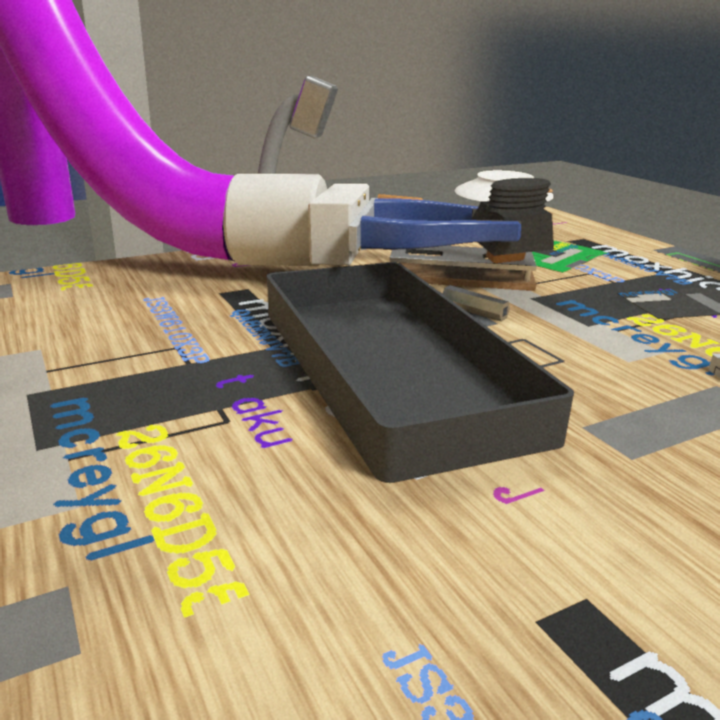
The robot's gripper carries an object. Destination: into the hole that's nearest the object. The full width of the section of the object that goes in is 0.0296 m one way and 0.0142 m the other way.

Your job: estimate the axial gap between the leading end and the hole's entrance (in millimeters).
5.5

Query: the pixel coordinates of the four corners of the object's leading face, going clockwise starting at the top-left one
(484, 256), (515, 253), (525, 260), (494, 263)

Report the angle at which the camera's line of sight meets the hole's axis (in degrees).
73

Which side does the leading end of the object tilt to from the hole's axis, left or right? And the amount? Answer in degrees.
5° left

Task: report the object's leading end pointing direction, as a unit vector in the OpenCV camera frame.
[-0.07, 0.84, 0.54]

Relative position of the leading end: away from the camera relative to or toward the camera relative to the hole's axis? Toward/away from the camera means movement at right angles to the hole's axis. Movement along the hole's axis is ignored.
toward

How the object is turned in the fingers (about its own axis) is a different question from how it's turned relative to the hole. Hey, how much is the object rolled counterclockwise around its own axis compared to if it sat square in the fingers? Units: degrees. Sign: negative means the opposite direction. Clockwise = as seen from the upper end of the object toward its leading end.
31

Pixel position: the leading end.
(505, 258)

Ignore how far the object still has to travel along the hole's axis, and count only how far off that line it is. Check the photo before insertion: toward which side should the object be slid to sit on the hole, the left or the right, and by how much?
The left, 2.4 mm

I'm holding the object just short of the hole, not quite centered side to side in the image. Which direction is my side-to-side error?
Rightward.

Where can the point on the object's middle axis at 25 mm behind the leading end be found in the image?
(511, 228)

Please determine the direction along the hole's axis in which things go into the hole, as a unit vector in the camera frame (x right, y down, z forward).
[-0.02, 0.90, 0.43]

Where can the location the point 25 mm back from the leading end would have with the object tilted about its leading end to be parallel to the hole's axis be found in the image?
(508, 226)

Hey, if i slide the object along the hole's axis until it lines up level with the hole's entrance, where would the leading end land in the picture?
(504, 265)

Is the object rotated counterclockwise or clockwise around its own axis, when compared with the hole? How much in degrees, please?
31° counterclockwise

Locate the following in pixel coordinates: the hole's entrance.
(501, 257)

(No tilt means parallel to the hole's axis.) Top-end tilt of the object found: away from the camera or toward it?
The top end is tilted 7° toward the camera.

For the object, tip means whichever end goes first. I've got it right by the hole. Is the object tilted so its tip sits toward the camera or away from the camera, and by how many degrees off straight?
Tip away from the camera, 7°

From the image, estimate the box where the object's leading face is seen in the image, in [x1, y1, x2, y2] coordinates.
[484, 253, 525, 263]
